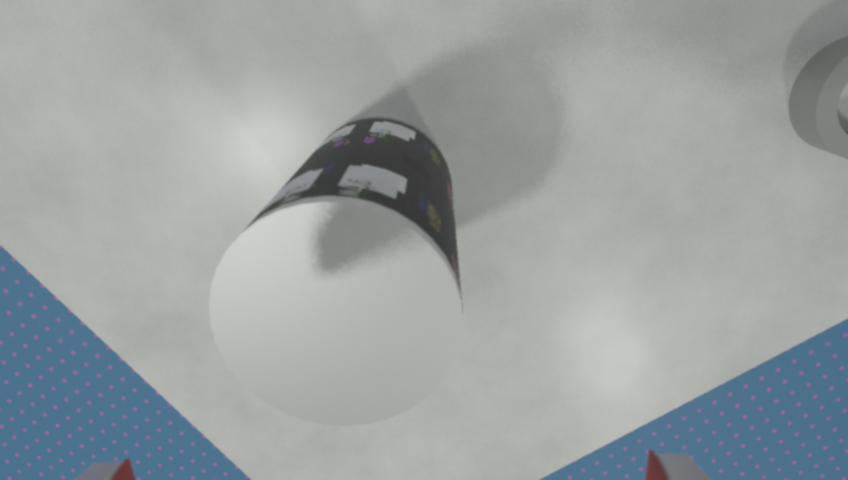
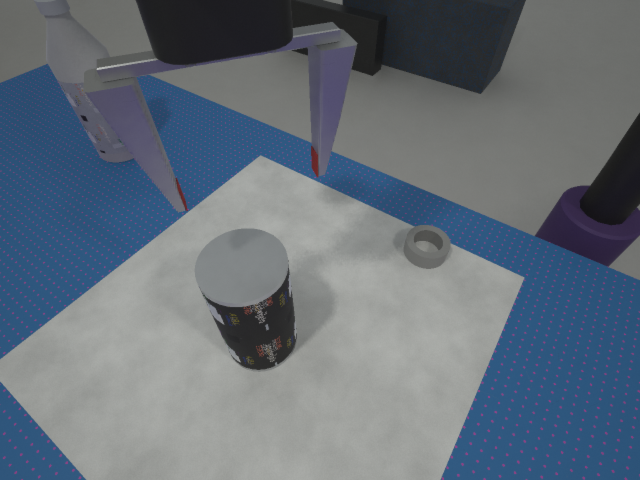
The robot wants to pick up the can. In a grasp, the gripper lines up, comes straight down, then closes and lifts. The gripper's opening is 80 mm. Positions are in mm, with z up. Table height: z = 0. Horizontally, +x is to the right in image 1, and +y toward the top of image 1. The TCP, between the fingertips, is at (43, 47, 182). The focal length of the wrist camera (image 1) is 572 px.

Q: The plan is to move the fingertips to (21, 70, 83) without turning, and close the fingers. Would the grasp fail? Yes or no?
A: Yes

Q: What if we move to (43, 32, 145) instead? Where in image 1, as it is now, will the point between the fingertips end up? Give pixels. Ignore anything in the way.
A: (402, 410)

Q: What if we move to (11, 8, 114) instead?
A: (301, 407)

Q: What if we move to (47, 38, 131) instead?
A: (420, 352)
